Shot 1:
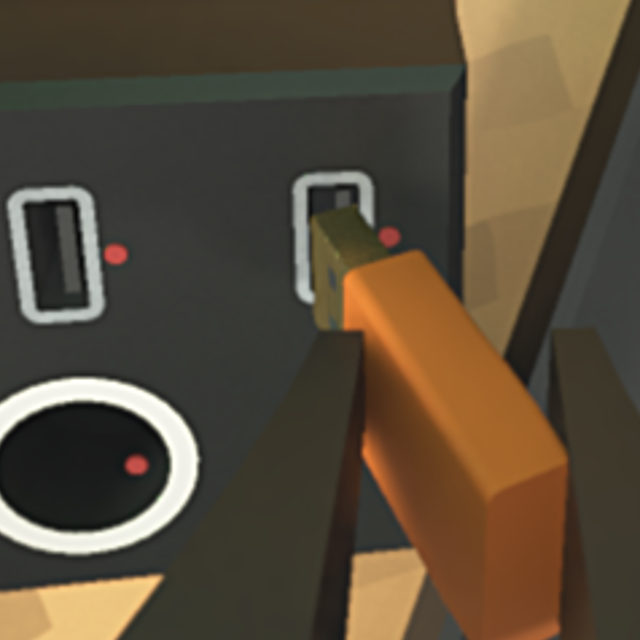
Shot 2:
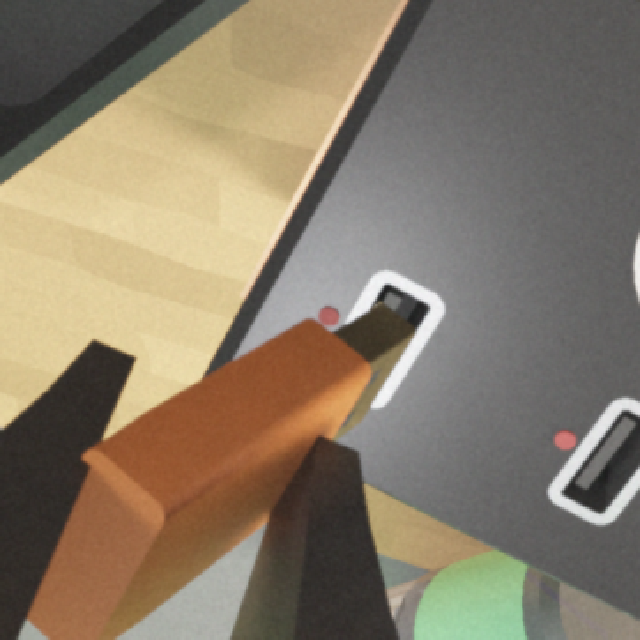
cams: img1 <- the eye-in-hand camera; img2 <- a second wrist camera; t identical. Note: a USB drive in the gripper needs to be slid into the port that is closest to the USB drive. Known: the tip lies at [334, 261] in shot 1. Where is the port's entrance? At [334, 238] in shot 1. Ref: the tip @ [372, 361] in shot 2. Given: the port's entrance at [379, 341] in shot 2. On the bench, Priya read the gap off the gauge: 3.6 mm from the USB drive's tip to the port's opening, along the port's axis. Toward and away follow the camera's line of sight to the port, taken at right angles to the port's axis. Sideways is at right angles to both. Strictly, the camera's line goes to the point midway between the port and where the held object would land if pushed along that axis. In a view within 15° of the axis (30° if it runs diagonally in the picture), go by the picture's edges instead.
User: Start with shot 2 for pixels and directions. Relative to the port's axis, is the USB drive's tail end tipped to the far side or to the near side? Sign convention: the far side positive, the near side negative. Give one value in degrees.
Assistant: -4
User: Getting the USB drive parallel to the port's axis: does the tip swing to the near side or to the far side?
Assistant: Near side
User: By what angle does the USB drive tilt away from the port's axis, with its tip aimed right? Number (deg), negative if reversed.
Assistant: 20
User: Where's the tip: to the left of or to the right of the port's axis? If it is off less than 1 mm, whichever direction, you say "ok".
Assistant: ok
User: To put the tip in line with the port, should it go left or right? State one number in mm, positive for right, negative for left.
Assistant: 0.0
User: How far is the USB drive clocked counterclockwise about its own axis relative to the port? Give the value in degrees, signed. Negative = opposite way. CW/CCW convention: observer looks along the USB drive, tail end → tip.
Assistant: 0
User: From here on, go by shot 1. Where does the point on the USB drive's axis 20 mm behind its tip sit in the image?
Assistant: [420, 396]
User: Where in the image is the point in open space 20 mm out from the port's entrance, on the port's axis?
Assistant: [333, 381]
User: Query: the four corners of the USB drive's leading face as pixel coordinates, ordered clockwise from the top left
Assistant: [309, 214], [355, 201], [357, 306], [313, 320]
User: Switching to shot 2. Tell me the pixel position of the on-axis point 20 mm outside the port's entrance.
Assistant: [330, 472]
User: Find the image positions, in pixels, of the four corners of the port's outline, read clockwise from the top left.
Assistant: [385, 280], [433, 305], [374, 399], [327, 375]
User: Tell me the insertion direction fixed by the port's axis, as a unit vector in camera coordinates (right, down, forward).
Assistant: [0.08, -0.45, 0.89]
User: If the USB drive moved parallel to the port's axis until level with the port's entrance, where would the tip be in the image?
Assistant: [380, 340]
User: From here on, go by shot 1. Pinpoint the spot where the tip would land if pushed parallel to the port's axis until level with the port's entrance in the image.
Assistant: [334, 238]
